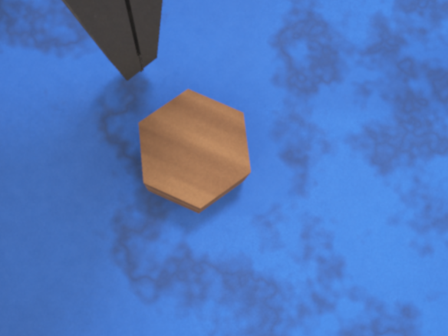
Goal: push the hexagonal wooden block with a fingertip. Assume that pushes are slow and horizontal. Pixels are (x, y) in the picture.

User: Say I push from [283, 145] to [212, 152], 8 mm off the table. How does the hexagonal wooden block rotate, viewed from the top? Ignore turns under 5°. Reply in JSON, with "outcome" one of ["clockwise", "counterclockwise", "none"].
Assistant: {"outcome": "none"}
